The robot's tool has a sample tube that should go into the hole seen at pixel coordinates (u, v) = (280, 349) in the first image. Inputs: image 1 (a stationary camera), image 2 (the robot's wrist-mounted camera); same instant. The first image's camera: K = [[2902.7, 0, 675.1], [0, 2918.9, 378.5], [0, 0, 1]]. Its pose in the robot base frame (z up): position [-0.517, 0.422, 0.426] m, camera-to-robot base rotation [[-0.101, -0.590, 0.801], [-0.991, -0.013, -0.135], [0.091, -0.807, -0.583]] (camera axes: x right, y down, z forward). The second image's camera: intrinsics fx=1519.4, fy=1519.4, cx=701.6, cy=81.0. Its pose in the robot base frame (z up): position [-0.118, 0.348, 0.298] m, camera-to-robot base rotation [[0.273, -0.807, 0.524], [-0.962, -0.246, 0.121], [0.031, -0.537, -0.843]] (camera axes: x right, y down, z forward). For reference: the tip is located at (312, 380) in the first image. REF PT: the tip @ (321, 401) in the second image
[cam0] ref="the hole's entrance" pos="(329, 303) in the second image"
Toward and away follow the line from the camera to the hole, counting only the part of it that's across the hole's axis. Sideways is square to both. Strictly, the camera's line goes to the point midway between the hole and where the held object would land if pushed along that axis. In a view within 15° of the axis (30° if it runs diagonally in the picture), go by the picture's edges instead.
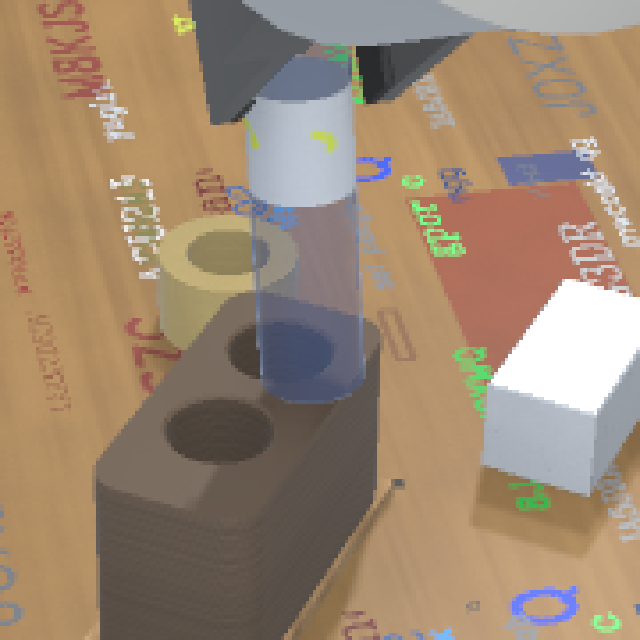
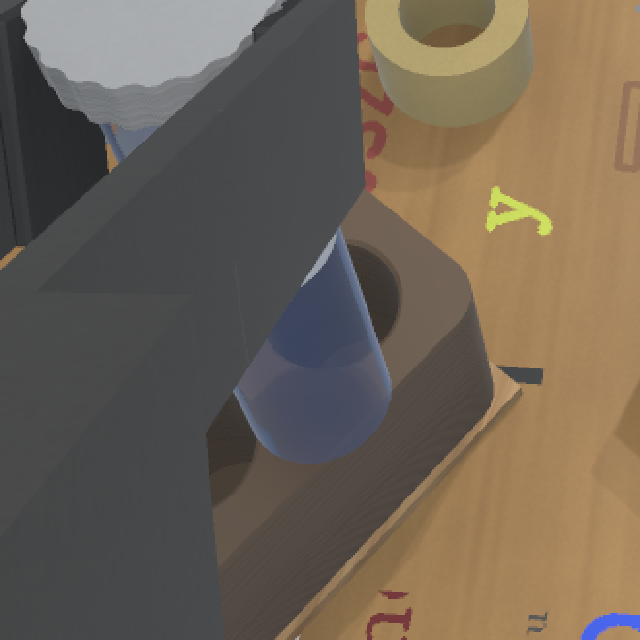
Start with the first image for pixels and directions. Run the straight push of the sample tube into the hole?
Not yet. Tilt the sample tube's upper end 4 degrees right and 6 degrees closer to the camera, pivoting on its tip. Move the sample tube 6.5 mm left and 15.7 mm farther from the camera. Then slide it straight in.
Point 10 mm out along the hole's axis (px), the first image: (281, 308)
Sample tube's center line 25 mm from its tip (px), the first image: (306, 267)
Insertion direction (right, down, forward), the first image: [-0.09, 0.81, 0.58]
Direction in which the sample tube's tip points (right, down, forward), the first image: [-0.02, 0.86, 0.50]
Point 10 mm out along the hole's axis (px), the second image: (317, 274)
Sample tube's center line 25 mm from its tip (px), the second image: (284, 310)
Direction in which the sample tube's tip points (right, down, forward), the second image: [0.00, 0.63, 0.77]
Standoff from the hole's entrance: 3.9 mm
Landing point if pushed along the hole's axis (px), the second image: (326, 410)
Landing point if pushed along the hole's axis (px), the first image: (312, 396)
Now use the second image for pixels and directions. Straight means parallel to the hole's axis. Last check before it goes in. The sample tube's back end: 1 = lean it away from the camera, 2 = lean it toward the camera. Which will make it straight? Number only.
2
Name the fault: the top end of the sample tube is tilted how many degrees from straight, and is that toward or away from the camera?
7 degrees away from the camera
